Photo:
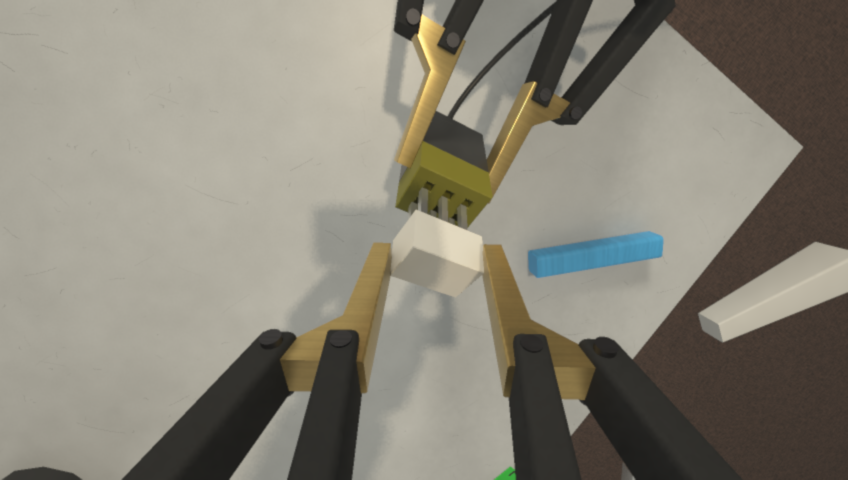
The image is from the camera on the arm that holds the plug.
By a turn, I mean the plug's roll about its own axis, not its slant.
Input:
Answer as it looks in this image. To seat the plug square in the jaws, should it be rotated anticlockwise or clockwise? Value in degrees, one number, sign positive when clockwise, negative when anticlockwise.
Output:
-29
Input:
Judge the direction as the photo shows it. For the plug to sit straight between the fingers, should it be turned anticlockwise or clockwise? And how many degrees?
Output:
29 degrees anticlockwise
